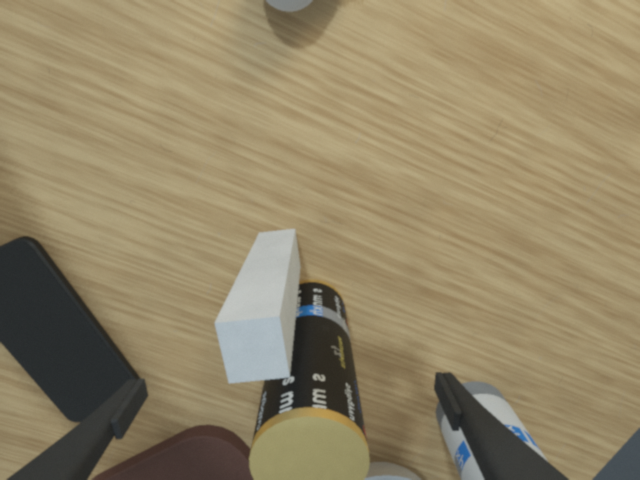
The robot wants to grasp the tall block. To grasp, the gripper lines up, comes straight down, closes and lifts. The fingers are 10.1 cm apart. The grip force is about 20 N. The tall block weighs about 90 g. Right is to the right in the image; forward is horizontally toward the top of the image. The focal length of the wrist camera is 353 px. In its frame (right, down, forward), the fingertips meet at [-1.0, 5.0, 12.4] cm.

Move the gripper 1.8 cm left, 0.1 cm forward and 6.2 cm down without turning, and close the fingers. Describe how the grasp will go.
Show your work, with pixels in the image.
Open fingertips: [166, 299] and [362, 295]
Their height above the table: 8.6 cm
Way in: clear.
The fingers overlap it by 3.7 cm from their tips.
Width at the pads: 2.7 cm
Once gripped, the pads press on it about 5° from head-on.
Weight: about 90 g
Center of mass: [270, 286], 0.5 cm horizontally from the middle of where it's gripped
The pads can hold that.
Answer: It's held firmly, and lifts cleanly.
